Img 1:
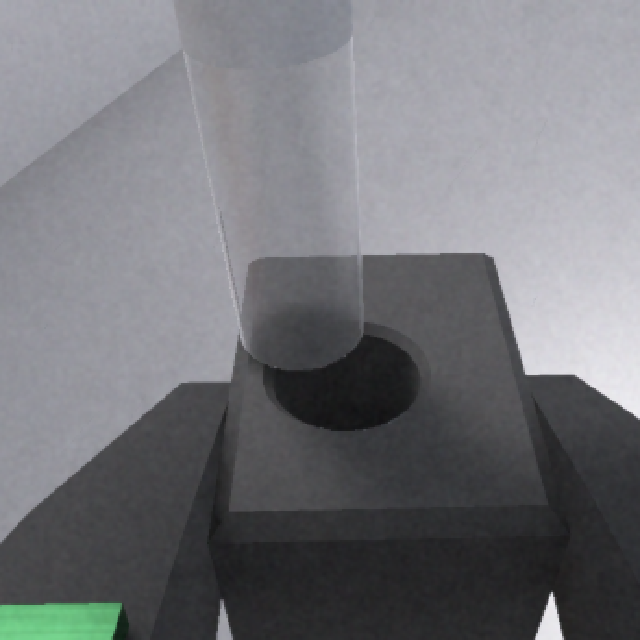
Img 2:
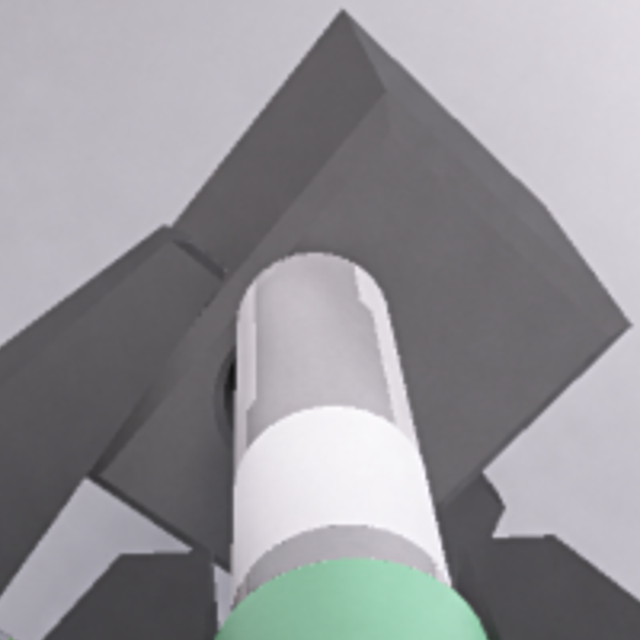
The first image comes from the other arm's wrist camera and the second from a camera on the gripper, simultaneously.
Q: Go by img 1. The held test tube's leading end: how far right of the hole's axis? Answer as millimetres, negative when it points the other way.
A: -5
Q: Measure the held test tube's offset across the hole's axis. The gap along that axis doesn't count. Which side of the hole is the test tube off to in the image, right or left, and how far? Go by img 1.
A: Left, 5 mm
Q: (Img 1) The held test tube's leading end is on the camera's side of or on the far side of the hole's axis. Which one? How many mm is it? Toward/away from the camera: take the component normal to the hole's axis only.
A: Far side, 8 mm
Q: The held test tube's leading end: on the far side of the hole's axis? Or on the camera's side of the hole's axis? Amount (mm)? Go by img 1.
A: Far side, 8 mm
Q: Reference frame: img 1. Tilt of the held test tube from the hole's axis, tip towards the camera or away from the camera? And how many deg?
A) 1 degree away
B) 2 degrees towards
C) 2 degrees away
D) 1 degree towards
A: C
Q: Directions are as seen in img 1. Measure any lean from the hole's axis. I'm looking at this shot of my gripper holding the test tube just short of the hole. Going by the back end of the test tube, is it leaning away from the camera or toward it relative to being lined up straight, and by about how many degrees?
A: Toward the camera, 2°
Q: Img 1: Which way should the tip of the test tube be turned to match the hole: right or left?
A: Left
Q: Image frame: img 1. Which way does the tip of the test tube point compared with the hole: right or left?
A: Right
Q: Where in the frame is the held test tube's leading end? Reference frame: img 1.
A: (302,334)
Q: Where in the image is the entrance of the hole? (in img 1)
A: (346,371)
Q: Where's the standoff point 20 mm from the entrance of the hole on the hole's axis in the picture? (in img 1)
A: (343,230)
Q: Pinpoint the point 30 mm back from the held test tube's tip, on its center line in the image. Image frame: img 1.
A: (276,108)
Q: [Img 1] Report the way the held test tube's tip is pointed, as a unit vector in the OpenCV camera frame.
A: [0.04, 0.67, 0.74]
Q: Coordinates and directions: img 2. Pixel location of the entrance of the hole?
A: (307,401)
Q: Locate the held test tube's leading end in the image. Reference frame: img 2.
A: (312,324)
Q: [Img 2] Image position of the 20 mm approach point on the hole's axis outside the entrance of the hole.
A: (323,488)
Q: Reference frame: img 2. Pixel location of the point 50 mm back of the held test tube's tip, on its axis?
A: (338,578)
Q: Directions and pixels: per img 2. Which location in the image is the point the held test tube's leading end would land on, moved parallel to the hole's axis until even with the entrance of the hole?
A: (312,323)
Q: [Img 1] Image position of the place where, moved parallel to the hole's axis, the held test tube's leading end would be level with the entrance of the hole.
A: (303,336)
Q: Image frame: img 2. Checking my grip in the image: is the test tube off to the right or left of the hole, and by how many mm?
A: Right, 2 mm
